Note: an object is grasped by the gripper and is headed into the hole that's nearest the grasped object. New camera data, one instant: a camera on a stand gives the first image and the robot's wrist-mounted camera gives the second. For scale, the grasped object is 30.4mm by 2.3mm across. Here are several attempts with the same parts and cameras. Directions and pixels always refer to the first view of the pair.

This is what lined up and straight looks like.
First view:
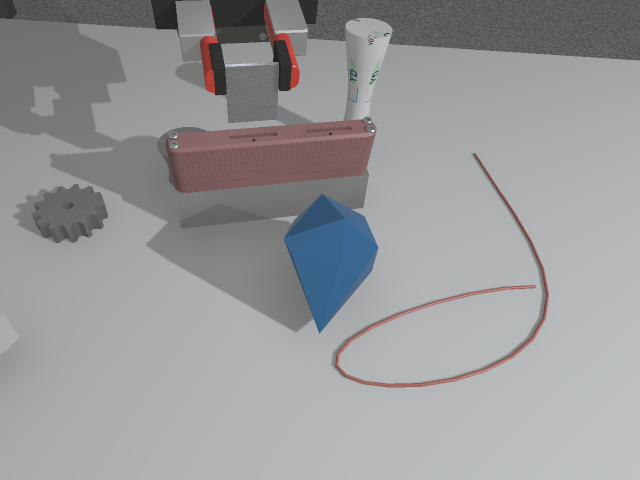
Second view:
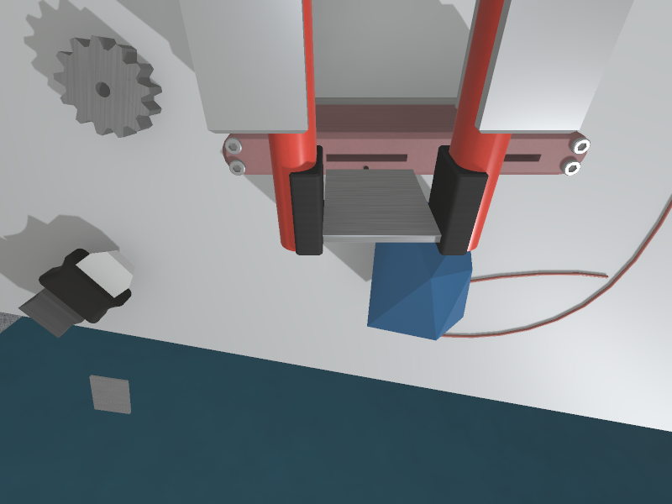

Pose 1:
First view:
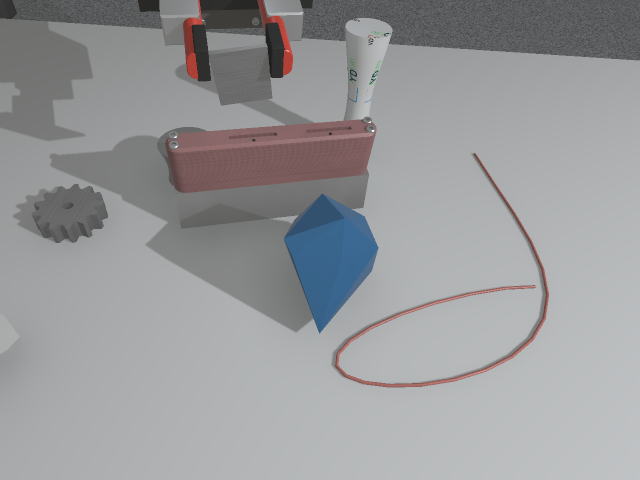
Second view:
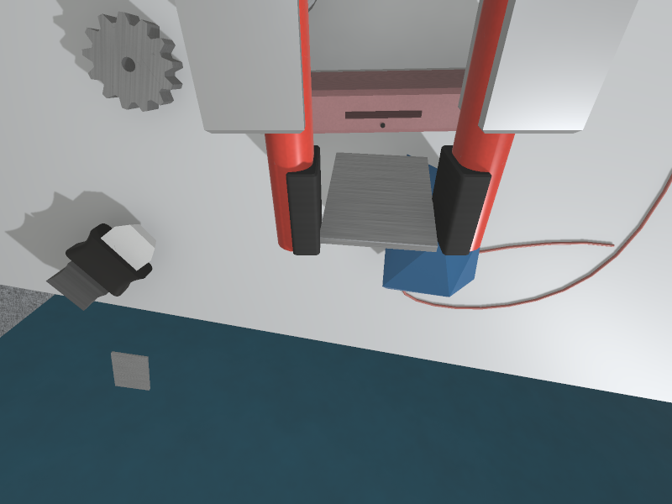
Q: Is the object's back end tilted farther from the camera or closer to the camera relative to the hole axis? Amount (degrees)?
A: closer, 11°
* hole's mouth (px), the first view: (253, 135)
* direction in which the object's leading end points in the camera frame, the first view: [-0.02, 0.39, 0.92]

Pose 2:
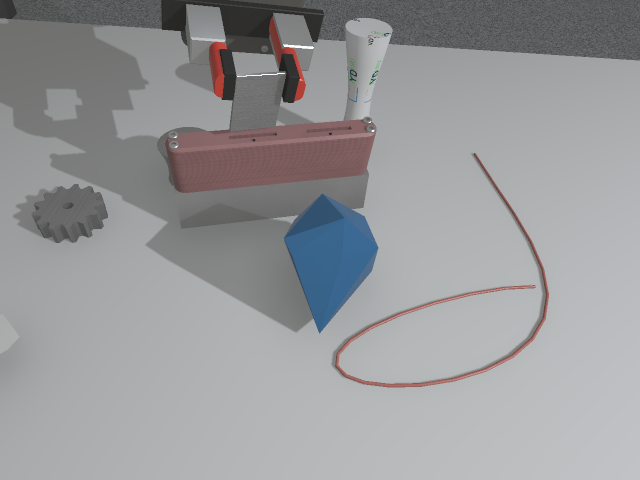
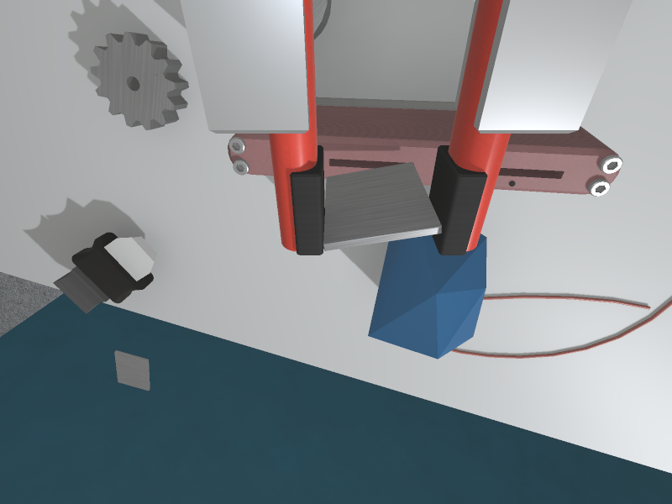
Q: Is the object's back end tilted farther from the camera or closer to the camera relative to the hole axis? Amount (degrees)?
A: farther, 2°
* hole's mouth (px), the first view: (253, 135)
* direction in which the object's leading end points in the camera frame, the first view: [-0.23, 0.58, 0.78]

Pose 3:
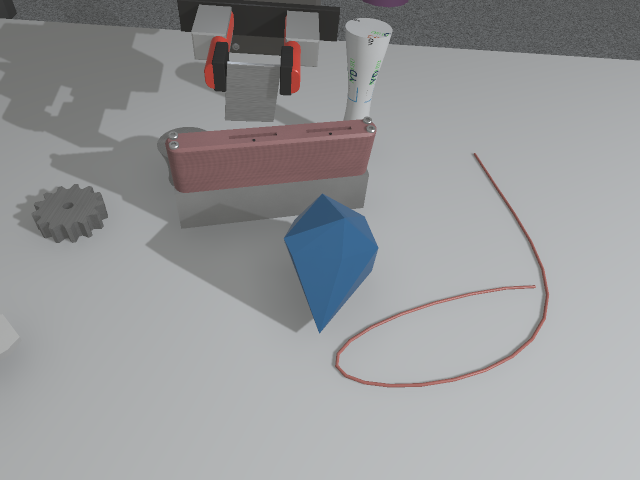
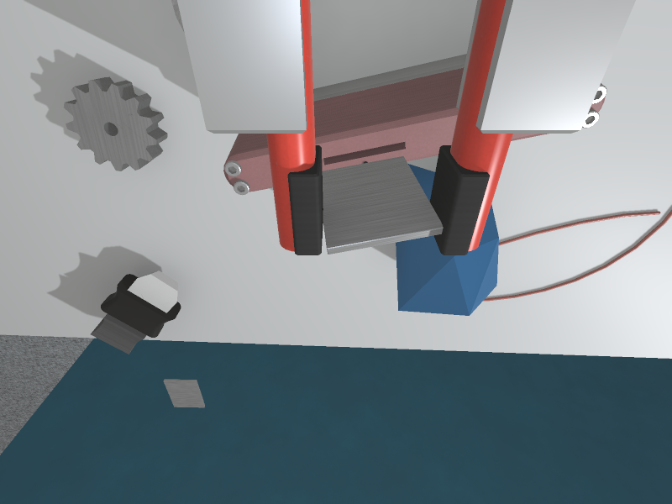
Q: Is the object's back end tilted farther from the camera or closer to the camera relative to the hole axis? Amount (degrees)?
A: farther, 1°
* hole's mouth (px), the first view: (253, 135)
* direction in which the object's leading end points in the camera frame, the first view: [-0.18, 0.58, 0.80]

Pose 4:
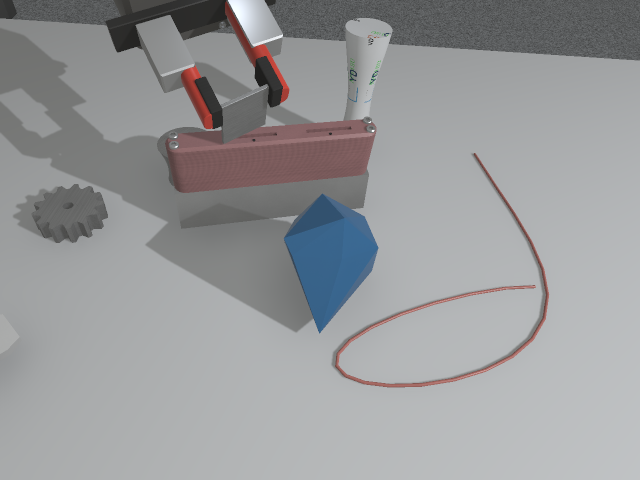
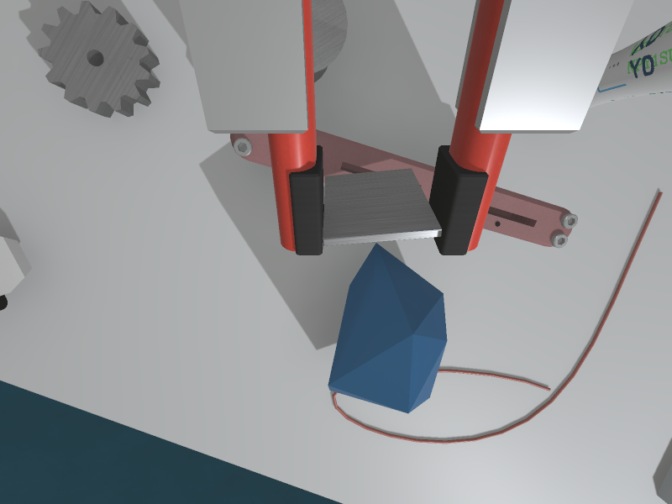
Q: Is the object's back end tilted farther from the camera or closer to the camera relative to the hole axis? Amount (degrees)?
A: closer, 16°
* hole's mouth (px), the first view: (253, 135)
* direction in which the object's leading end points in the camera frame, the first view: [-0.15, 0.31, 0.94]
